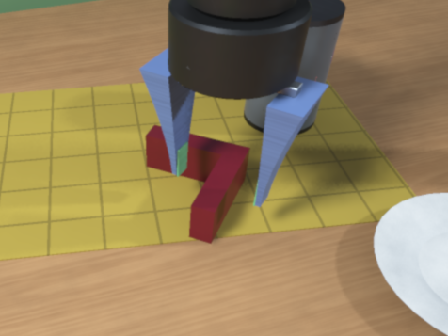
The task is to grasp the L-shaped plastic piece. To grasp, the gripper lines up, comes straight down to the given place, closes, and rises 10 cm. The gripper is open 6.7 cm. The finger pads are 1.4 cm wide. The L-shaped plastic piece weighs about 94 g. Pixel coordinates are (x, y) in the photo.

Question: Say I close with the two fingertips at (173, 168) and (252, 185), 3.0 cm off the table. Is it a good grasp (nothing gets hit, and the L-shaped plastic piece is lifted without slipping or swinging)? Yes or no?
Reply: Yes
